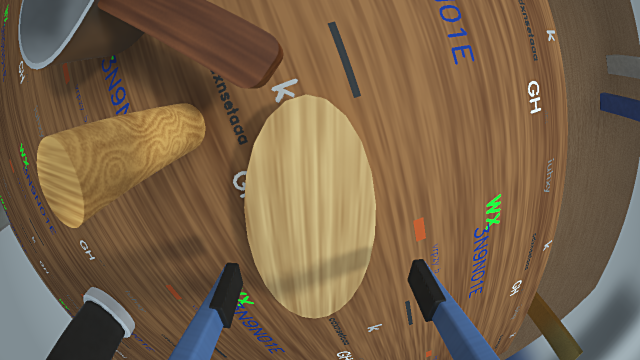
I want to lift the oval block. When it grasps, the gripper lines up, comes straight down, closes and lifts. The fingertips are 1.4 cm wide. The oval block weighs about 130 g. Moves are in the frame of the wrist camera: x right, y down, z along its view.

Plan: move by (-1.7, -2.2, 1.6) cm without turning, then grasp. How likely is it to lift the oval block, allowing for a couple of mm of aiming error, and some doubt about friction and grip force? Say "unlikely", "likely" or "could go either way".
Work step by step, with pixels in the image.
Open fingertips: (222, 229) and (378, 230)
Their height above the table: 2.4 cm
Way in: clear.
Between the pads: nothing. They close 0.5 cm short of it.
Answer: unlikely

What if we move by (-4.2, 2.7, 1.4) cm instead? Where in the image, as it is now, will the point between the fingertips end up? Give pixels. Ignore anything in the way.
(262, 302)

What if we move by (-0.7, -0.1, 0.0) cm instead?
(314, 275)
